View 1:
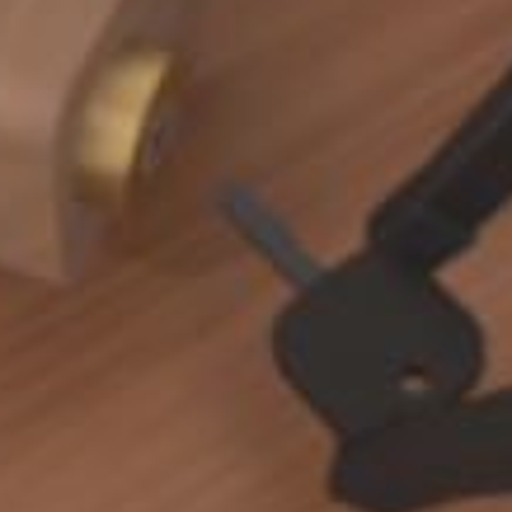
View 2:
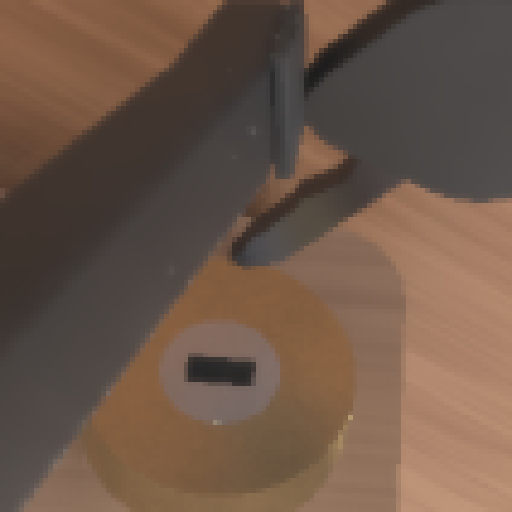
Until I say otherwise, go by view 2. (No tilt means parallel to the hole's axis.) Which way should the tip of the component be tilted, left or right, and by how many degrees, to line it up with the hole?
Right, 31.5 degrees
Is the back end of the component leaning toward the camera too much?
Yes
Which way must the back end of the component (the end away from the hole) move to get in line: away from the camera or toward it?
Away from the camera
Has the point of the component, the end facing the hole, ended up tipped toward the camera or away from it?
Away from it
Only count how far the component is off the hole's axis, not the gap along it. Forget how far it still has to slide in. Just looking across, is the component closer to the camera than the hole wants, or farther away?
farther away
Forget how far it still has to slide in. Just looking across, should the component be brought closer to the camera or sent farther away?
closer
